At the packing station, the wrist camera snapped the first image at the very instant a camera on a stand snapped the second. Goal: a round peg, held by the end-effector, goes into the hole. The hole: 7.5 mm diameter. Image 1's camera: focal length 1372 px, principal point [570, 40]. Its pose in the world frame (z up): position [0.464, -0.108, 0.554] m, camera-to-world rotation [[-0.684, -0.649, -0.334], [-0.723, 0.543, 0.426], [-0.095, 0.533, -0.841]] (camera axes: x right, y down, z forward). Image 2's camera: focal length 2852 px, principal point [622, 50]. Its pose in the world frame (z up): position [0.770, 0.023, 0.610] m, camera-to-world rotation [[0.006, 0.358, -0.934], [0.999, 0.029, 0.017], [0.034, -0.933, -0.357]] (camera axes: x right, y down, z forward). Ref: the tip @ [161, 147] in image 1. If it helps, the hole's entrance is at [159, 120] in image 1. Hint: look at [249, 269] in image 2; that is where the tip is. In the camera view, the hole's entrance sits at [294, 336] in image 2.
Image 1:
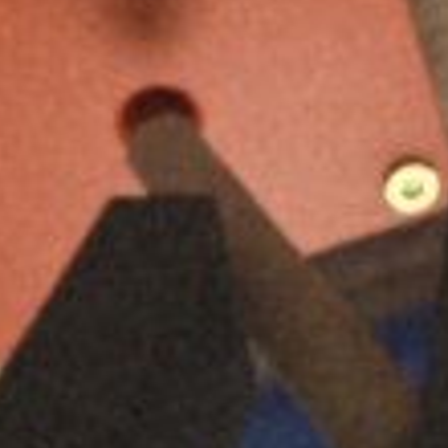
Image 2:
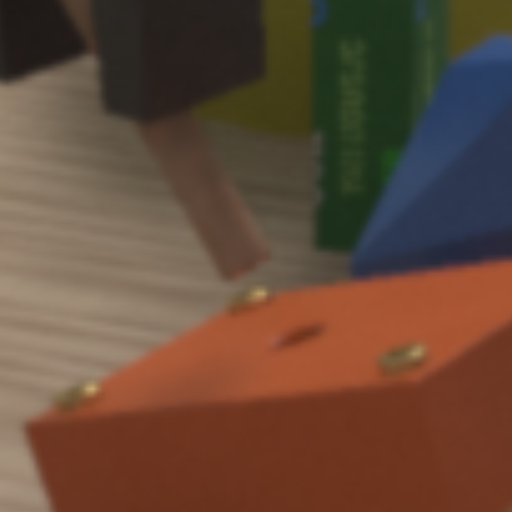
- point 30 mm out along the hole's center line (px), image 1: [168, 297]
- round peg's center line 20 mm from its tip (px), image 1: [237, 244]
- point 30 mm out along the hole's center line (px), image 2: [222, 117]
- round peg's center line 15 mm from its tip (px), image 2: [190, 167]
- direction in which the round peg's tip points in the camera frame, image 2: [0.50, 0.86, -0.05]
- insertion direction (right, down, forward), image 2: [0.29, 0.95, 0.15]
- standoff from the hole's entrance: 10.5 mm
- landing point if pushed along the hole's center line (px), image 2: [274, 346]
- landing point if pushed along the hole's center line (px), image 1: [158, 94]

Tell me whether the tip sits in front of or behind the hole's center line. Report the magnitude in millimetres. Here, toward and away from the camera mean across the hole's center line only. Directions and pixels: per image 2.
in front, 1.5 mm

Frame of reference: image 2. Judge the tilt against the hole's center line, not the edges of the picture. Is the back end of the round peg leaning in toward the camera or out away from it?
away
